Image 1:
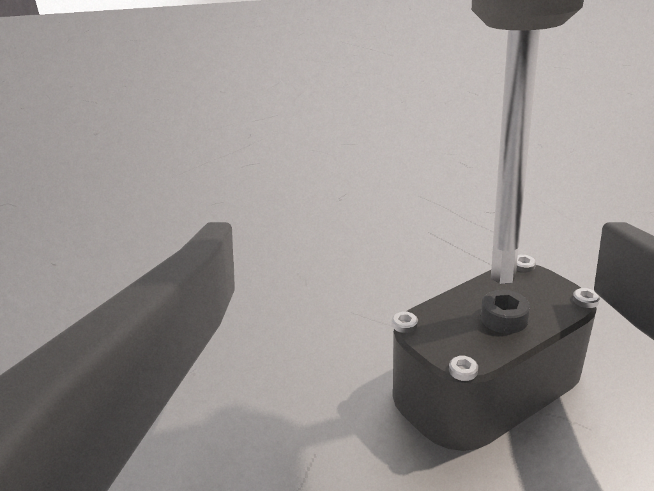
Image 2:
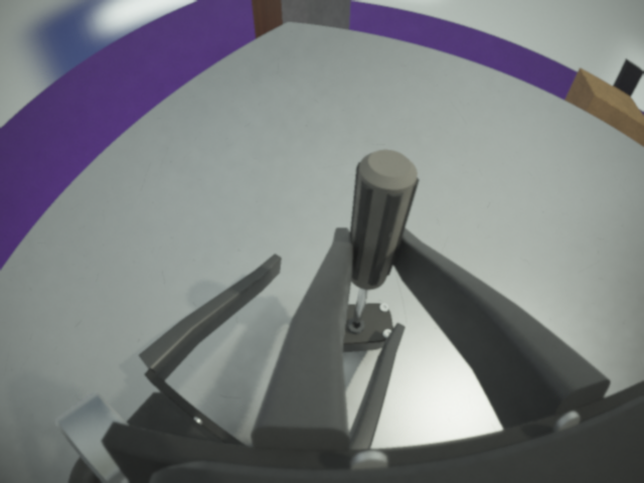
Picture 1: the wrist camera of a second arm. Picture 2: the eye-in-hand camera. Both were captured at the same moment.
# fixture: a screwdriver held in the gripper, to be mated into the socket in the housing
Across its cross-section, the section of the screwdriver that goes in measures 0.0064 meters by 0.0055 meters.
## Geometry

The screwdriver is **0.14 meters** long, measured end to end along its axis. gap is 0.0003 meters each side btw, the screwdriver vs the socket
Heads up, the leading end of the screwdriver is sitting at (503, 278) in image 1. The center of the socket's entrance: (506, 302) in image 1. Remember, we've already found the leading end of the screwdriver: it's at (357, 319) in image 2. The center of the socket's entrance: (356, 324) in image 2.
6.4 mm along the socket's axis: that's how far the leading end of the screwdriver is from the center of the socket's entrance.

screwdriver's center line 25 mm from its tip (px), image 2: (360, 304)

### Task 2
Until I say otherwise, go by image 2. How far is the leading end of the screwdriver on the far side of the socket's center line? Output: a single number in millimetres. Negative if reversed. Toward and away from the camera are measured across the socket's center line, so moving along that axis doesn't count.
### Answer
+1.8
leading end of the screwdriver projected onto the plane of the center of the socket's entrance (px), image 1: (500, 298)
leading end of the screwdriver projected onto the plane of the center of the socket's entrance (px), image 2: (356, 322)
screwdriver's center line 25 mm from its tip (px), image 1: (510, 188)

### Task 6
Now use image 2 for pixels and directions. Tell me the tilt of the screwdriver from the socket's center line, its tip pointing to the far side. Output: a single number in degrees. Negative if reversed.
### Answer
-2
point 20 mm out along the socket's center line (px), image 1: (515, 235)
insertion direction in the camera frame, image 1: [0.05, 0.85, 0.53]
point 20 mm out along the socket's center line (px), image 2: (359, 314)

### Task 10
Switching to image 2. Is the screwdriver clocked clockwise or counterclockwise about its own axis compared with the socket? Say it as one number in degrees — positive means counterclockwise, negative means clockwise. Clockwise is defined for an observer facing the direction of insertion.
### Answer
-3

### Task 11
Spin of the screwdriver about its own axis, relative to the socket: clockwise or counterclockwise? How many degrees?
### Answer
clockwise, 3°

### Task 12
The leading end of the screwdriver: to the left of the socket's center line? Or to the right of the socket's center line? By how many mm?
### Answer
left, 0.7 mm

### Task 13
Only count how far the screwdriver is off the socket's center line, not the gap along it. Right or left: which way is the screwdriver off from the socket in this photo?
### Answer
It's off to the left.

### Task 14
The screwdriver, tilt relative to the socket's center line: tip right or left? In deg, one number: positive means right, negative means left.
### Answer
+1

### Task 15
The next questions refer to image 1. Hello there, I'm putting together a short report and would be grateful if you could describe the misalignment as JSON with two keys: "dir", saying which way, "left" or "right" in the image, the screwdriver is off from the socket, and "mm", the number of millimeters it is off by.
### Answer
{"dir": "left", "mm": 1.5}

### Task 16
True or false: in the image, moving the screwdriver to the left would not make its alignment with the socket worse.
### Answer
False
